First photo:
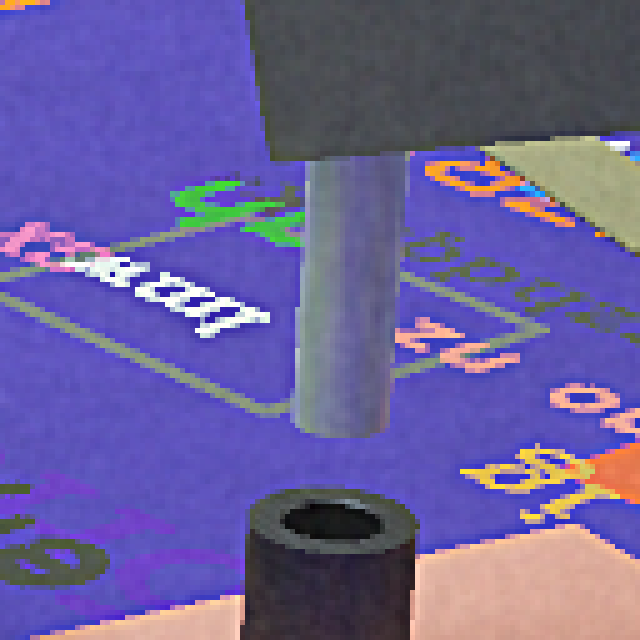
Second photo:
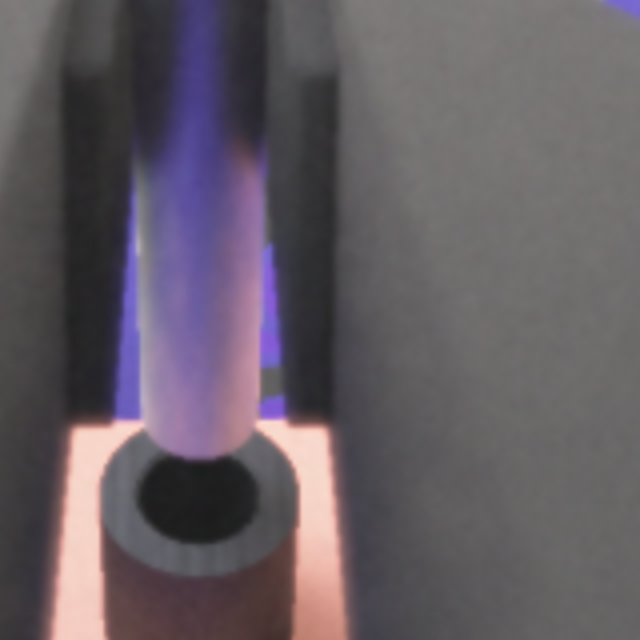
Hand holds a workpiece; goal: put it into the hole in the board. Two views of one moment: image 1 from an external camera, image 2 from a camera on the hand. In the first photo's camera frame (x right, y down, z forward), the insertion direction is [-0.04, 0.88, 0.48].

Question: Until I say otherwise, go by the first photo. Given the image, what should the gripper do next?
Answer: It's lined up and straight, so slide it straight in.
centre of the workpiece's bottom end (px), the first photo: x=340, y=421
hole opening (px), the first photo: x=333, y=519
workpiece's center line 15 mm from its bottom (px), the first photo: x=352, y=236
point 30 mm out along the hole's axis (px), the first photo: x=359, y=151
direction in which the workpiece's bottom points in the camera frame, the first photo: [-0.04, 0.88, 0.48]
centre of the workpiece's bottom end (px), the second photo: x=199, y=412
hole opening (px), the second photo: x=199, y=492
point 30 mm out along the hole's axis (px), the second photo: x=200, y=173
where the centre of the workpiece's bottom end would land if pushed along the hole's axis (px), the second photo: x=199, y=492
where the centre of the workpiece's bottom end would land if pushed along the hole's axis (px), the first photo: x=333, y=519
